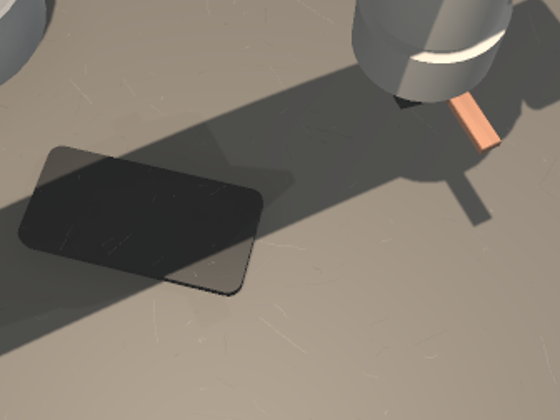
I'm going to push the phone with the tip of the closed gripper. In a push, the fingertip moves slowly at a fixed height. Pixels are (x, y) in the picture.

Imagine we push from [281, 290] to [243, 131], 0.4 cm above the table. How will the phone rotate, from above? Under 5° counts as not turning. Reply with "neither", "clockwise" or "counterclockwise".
counterclockwise
